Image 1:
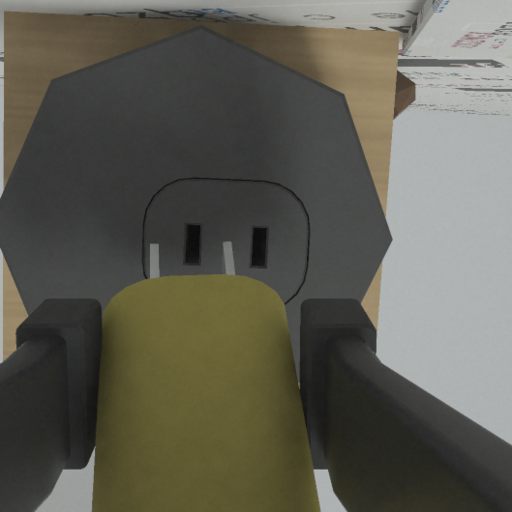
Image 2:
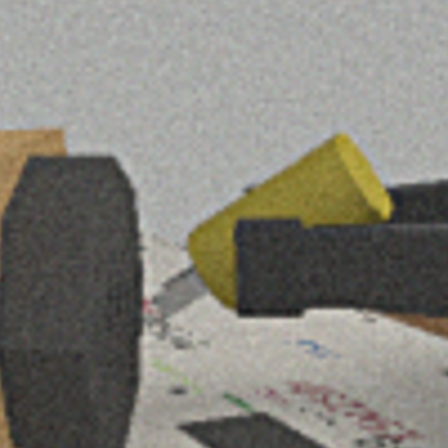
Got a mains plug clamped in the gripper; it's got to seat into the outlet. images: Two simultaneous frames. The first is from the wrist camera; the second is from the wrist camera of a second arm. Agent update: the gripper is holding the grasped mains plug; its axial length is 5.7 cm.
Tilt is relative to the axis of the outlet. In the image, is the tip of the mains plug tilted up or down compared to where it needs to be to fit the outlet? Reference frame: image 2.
down

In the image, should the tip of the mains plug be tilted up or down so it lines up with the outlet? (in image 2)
up

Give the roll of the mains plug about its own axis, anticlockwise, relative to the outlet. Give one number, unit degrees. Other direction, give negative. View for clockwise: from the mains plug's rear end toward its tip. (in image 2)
3

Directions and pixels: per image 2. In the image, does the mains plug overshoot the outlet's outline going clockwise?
No.

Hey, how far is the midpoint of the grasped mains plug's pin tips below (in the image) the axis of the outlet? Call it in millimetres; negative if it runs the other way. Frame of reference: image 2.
-1.5

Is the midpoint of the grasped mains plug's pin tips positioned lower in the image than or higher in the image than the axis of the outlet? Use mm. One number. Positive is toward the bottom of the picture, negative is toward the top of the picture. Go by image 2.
-1.5

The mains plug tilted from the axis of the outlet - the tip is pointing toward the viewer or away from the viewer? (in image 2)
away

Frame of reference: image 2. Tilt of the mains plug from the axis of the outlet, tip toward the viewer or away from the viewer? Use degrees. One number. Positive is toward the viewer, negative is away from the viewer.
-14

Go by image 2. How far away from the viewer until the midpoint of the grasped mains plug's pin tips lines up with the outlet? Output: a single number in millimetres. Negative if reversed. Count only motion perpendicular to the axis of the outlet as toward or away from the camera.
-6.2
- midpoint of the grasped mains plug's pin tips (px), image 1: [190, 254]
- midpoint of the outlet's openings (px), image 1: [226, 245]
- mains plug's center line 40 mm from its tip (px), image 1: [202, 450]
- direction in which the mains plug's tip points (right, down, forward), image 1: [-0.09, -0.67, 0.74]
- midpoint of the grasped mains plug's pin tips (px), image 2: [162, 302]
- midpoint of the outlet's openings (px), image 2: [115, 307]
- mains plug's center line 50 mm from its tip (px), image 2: [338, 191]
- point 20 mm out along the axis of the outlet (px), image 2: [197, 308]
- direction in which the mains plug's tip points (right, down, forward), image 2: [-0.78, 0.49, 0.40]
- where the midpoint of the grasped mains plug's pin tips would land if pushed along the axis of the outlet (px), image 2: [120, 301]
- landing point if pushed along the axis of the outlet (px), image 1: [192, 244]

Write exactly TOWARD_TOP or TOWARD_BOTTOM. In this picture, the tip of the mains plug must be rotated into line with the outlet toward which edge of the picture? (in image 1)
TOWARD_BOTTOM

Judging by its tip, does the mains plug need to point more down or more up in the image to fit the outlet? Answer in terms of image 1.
down
